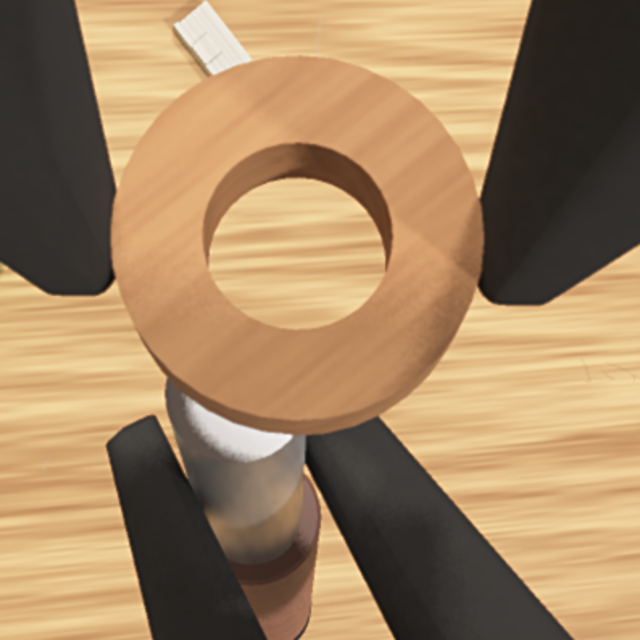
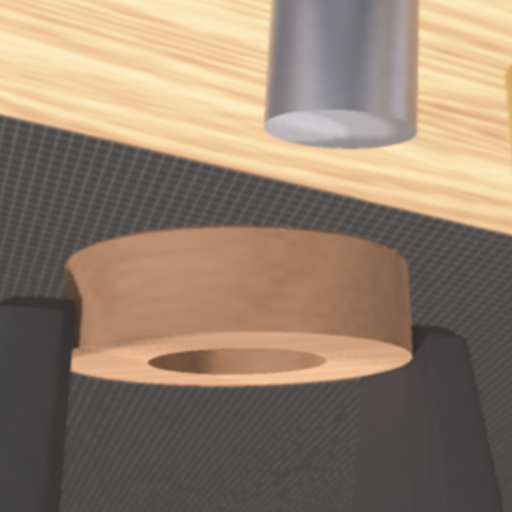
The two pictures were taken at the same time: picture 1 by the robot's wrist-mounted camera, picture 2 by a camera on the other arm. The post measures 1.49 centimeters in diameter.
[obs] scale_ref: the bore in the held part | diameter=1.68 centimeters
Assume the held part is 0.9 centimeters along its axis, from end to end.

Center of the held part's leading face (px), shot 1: (297, 264)
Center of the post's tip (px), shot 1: (236, 393)
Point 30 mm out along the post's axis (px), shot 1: (221, 277)
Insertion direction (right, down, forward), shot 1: [-0.02, 0.21, 0.98]
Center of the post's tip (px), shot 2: (340, 130)
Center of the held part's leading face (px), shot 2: (239, 270)
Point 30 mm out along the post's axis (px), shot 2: (328, 458)
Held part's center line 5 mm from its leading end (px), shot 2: (238, 321)
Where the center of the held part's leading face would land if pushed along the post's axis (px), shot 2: (247, 139)
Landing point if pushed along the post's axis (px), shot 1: (296, 315)
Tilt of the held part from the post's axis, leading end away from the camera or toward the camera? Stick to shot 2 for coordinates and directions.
Away
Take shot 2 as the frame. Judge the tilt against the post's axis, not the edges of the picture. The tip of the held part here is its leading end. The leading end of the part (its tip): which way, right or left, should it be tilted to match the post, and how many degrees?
Right, 2.9°
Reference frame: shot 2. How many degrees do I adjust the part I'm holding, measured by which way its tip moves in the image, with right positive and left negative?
2.9°
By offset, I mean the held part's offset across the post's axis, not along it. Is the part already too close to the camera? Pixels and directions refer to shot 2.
No
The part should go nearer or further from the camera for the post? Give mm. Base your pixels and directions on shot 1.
Nearer, 8.2 mm.
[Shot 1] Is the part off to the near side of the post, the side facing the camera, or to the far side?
far
